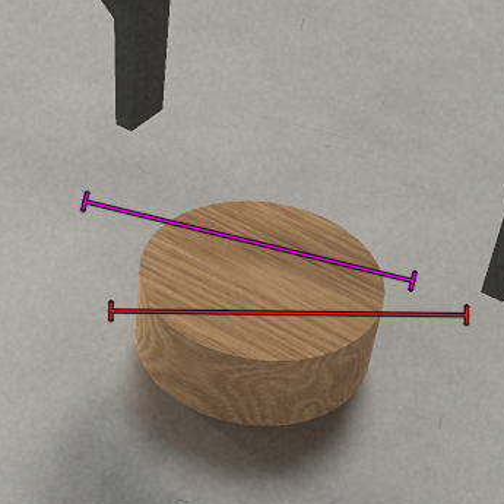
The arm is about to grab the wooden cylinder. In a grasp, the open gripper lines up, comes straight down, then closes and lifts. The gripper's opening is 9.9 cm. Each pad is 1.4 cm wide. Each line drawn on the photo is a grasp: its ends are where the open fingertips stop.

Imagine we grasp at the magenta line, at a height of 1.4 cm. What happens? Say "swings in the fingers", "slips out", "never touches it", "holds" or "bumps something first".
slips out
